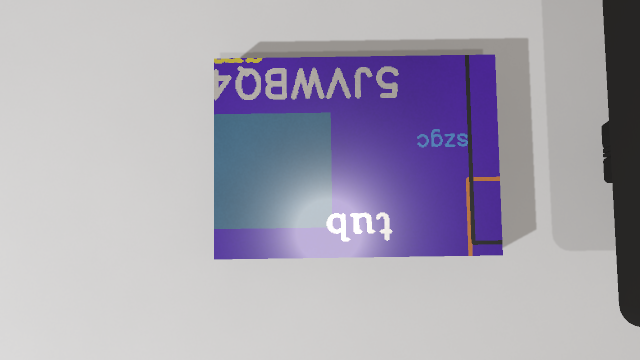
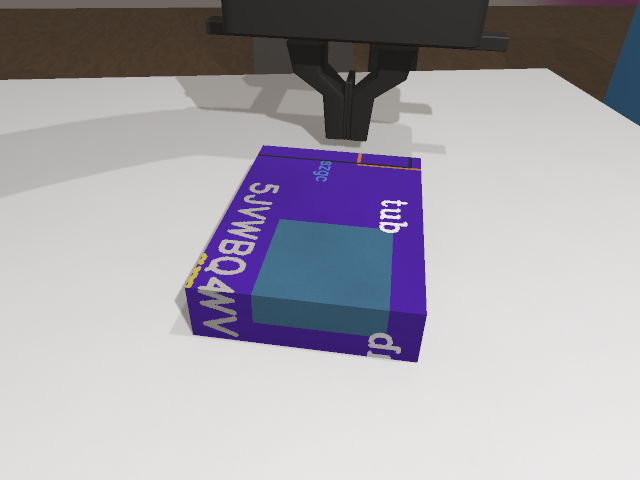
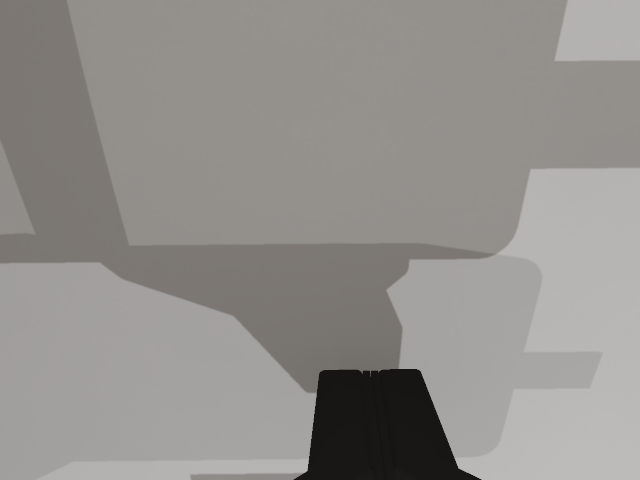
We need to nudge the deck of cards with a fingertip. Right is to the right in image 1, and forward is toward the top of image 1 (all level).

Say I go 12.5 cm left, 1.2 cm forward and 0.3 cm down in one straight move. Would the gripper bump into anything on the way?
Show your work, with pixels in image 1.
Path of the gripper's tip: [630, 153] to [264, 121]
Height above the table: 0.6 cm to 0.3 cm
After 3.9 cm, a finger hits the deck of cards at [495, 95].
Answer: Yes.
